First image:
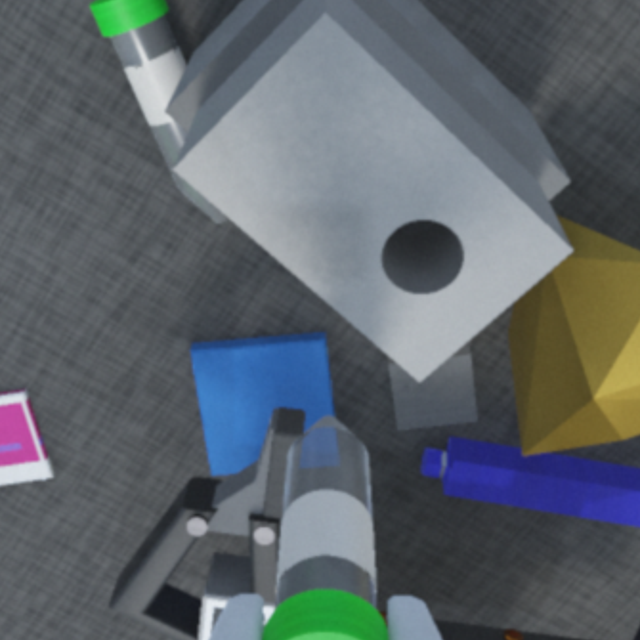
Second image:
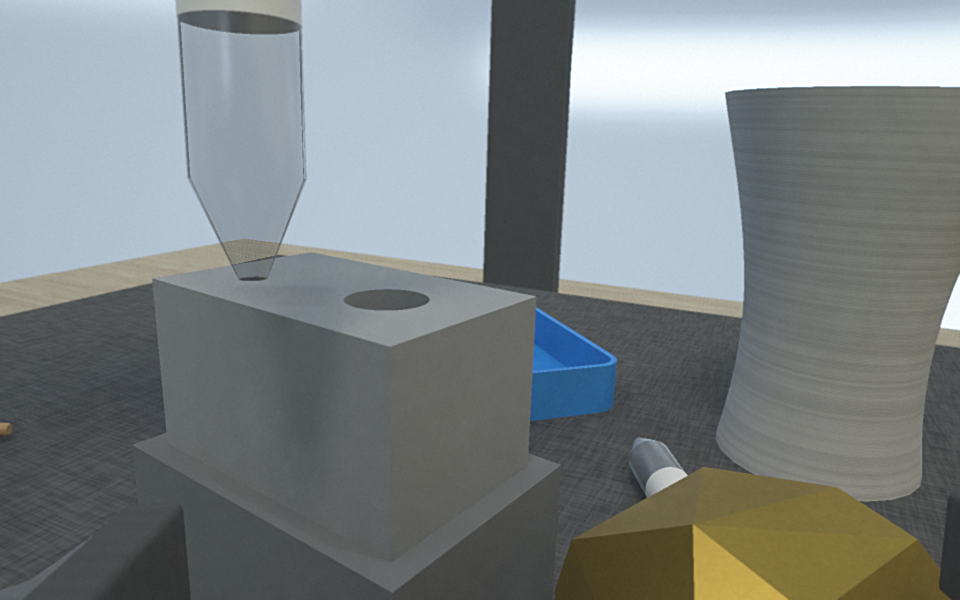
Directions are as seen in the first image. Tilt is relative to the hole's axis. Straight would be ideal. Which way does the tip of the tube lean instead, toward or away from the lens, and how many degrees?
Away from the lens, 3°

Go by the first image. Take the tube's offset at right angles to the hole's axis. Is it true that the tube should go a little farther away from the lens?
No

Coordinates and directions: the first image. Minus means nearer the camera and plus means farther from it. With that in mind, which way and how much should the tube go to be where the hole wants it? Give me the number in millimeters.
-28.3 mm

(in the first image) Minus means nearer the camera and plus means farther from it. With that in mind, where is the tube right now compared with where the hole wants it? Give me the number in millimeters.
+28.3 mm

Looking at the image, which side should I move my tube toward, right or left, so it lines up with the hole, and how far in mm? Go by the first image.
Right, 20.1 mm

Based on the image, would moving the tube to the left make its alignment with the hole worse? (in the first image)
Yes

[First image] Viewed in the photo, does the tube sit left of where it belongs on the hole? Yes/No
Yes
